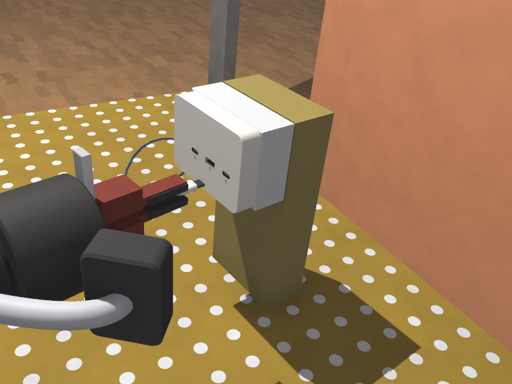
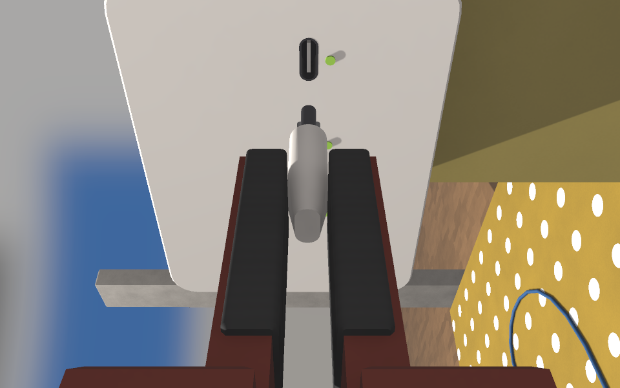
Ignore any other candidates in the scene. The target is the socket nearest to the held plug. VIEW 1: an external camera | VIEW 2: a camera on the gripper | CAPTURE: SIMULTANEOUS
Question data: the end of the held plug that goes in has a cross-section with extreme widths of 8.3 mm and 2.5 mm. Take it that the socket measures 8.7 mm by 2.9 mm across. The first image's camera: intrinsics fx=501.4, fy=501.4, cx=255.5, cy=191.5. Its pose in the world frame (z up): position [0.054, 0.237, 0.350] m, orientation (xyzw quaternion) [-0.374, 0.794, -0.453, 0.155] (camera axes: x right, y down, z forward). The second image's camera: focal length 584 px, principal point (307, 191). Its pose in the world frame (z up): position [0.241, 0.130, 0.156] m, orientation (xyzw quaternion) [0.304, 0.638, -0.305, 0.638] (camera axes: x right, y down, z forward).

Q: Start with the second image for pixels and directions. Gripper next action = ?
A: It's lined up and straight, so slide it straight in.
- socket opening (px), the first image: (225, 175)
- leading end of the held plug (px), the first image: (201, 182)
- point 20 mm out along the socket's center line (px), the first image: (203, 182)
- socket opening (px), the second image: (308, 59)
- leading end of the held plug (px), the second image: (308, 124)
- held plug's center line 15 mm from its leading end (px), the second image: (307, 183)
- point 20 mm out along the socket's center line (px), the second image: (308, 119)
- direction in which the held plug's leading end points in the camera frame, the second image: [0.01, -0.68, 0.74]
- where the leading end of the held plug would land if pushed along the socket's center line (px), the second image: (308, 59)
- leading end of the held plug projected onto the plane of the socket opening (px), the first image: (225, 174)
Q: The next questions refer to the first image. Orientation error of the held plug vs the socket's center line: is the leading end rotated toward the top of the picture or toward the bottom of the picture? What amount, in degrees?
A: 0.2° down
